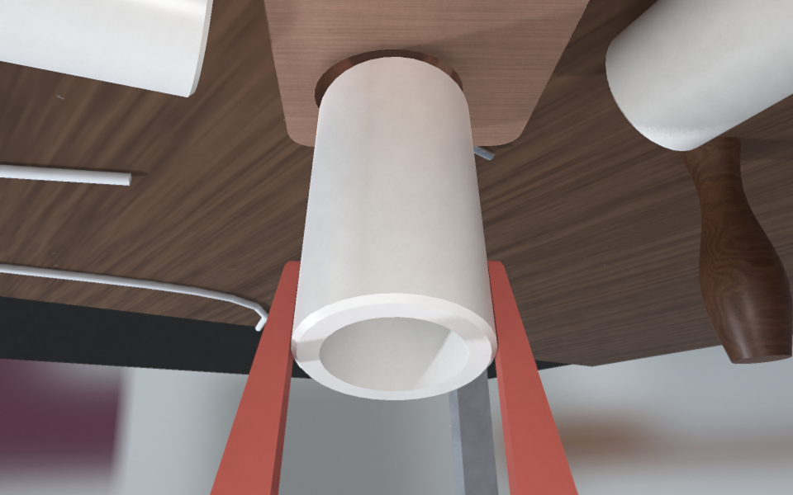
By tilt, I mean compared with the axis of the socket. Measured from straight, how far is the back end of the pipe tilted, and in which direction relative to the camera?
19.6°, toward the camera
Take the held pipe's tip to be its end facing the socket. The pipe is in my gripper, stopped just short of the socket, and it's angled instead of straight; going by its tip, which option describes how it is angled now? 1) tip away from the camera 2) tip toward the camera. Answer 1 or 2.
1
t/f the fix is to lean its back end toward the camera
false
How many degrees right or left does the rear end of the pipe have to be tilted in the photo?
1.9° right.
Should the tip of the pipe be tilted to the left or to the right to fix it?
The tip should be tilted to the left.
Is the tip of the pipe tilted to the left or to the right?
The tip is tilted to the right.
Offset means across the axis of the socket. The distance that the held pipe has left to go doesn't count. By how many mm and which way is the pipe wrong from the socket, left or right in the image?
1 mm right
